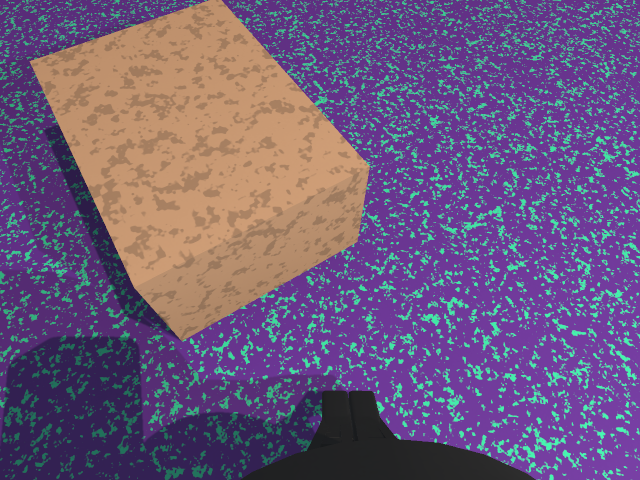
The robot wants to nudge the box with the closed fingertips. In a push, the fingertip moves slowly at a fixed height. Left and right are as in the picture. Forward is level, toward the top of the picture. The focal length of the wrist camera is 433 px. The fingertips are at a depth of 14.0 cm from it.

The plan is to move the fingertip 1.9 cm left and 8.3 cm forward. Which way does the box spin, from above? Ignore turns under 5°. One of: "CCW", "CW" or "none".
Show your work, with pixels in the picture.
The push goes from [347, 403] to [297, 195].
In the picture, it goes mostly up.
The center of mass is at [201, 156]. Projected to the push's height, it's at [209, 180].
The push's line passes right of the center of mass.
Pushing up, right of the center of mass, turns it counterclockwise.
Answer: CCW
